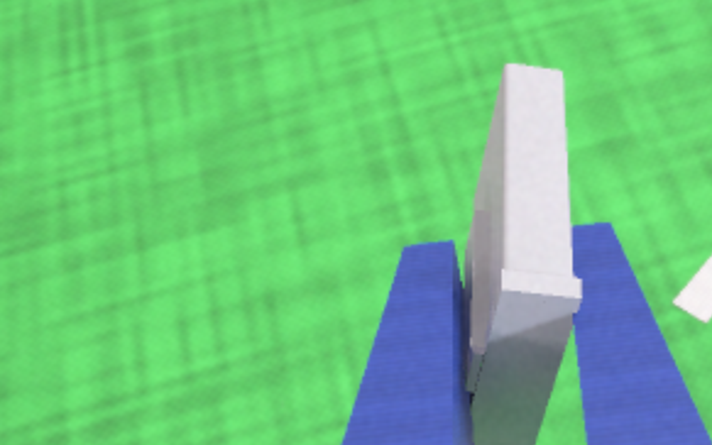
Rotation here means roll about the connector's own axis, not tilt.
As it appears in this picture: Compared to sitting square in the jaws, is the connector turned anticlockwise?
No
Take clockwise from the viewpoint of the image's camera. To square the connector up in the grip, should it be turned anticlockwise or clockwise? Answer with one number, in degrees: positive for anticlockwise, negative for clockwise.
16.4
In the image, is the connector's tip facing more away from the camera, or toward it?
Away
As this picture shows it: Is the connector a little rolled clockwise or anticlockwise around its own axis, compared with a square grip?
Clockwise
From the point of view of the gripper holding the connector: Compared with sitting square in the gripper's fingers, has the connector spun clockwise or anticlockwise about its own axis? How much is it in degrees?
16.4° clockwise
